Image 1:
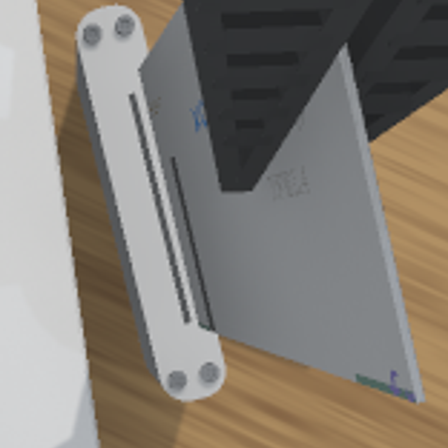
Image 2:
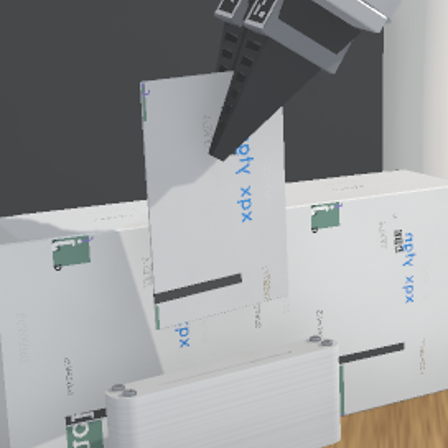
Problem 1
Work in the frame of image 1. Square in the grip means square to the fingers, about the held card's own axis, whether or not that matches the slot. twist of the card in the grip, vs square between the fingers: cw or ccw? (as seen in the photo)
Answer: ccw
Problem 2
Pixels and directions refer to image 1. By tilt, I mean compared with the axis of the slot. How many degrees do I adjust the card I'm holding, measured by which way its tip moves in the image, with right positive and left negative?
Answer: 5°
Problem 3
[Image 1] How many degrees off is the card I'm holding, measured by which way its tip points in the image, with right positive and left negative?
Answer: -5°
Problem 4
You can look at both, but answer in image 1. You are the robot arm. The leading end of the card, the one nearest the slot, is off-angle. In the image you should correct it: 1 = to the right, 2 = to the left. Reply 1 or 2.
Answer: 1
